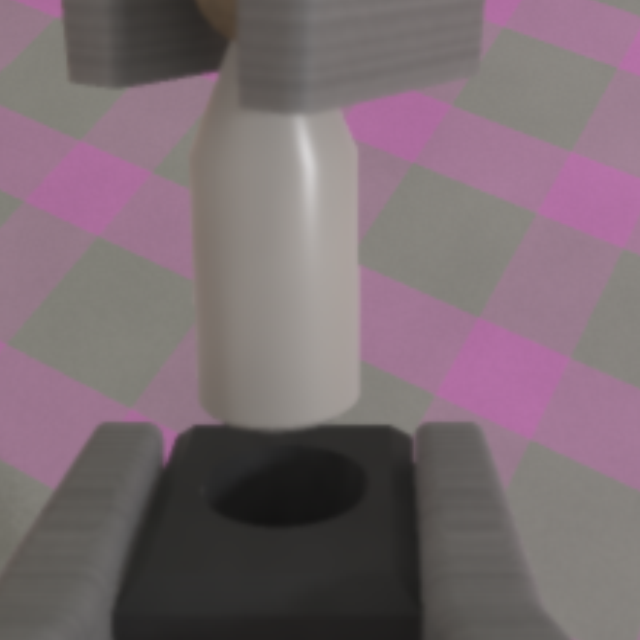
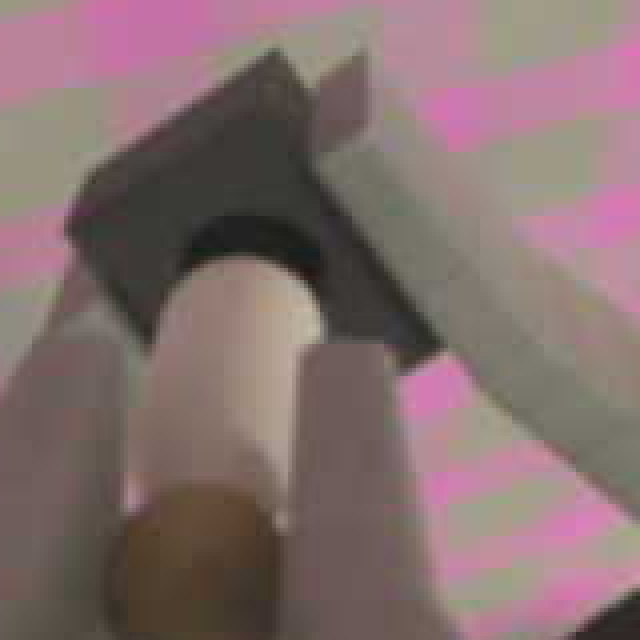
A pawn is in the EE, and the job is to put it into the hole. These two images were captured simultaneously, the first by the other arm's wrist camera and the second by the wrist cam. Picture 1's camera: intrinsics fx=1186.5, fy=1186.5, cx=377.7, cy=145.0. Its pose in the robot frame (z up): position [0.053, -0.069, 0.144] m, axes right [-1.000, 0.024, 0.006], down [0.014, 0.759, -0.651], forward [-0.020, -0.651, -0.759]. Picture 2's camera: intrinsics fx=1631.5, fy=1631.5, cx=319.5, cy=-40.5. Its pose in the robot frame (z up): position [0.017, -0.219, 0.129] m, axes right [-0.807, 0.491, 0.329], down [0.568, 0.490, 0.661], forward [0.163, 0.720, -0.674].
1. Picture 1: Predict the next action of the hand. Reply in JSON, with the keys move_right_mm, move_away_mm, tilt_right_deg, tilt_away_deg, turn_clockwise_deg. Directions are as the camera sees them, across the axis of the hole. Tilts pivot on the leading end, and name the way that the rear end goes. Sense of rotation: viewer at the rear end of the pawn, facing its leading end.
{"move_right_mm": 0.4, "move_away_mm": 0.1, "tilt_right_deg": 0, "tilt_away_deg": 0, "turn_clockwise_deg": 0}
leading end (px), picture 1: [279, 398]
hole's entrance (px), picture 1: [285, 483]
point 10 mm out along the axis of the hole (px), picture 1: [283, 367]
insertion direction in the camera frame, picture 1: [0.00, 0.98, 0.21]
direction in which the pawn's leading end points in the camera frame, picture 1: [0.01, 0.98, 0.21]
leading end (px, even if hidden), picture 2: [242, 330]
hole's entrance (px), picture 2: [251, 287]
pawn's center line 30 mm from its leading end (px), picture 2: [203, 548]
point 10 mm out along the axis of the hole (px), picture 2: [242, 342]
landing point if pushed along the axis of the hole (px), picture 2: [248, 291]
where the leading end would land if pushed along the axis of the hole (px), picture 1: [281, 484]
